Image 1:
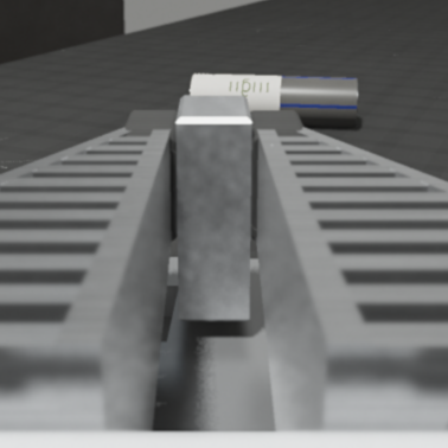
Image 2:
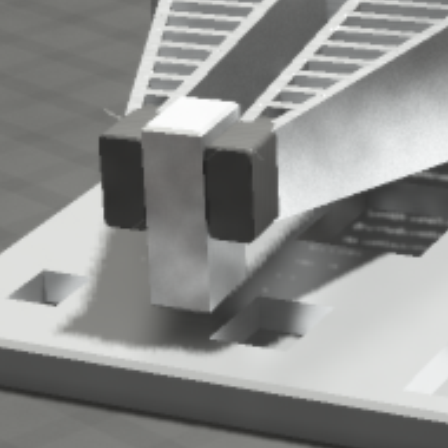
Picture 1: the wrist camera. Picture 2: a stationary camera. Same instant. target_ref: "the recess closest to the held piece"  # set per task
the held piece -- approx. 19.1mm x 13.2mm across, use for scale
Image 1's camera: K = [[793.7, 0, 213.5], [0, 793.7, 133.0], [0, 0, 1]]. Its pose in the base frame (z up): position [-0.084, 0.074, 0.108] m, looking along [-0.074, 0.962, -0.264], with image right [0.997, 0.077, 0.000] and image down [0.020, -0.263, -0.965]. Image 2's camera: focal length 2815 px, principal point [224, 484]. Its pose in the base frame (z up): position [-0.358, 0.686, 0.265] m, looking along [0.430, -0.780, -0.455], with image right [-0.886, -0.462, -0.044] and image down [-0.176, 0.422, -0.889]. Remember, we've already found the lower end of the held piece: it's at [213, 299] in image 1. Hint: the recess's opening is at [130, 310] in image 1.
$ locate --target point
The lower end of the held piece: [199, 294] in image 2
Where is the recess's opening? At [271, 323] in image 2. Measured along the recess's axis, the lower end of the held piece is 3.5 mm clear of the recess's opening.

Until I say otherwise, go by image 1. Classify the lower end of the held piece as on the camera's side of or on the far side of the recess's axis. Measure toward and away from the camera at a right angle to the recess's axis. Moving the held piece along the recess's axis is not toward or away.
camera's side
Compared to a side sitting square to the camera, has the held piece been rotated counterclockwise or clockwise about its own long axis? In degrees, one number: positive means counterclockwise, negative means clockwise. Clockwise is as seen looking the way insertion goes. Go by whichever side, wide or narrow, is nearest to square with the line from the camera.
0
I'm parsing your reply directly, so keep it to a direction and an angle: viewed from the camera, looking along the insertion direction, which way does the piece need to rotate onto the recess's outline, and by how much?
clockwise 3°
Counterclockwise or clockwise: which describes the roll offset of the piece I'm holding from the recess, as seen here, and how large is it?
Counterclockwise, 3°.
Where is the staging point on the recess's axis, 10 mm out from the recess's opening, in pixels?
[128, 265]
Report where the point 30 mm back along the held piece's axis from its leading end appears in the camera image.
[213, 154]
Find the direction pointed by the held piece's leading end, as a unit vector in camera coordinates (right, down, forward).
[0.00, 0.96, 0.26]
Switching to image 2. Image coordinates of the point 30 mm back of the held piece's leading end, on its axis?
[192, 157]
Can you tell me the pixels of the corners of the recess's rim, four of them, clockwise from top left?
[208, 338], [258, 295], [334, 307], [286, 351]
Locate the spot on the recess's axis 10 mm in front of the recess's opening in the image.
[270, 278]
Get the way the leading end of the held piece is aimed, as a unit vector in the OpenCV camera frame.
[0.04, 0.89, 0.45]
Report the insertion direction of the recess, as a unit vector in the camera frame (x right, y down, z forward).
[0.04, 0.89, 0.45]
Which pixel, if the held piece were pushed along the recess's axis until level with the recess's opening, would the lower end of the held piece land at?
[200, 309]
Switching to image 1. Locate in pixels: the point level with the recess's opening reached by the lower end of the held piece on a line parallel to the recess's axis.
[213, 315]
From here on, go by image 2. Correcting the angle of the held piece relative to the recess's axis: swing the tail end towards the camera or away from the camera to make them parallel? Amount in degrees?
0°
